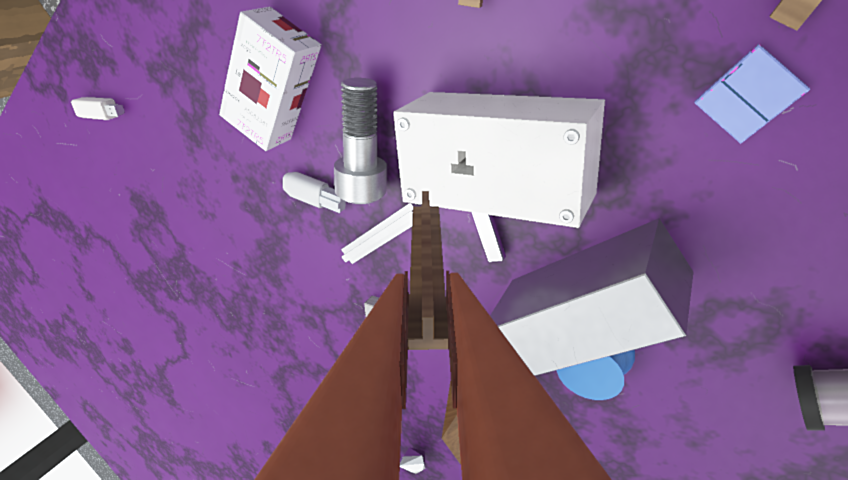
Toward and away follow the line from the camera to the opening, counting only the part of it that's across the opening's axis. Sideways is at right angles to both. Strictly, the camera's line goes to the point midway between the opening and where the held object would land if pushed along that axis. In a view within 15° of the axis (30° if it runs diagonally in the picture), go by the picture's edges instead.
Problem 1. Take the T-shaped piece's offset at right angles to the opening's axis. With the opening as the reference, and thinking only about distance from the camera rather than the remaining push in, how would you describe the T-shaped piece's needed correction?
Further from the camera
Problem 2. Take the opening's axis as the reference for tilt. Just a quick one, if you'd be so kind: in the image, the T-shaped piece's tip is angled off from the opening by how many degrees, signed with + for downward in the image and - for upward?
-18°
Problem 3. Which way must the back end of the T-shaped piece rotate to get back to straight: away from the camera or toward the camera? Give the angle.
Away from the camera, 21°
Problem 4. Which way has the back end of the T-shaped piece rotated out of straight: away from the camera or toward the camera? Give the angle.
Toward the camera, 21°
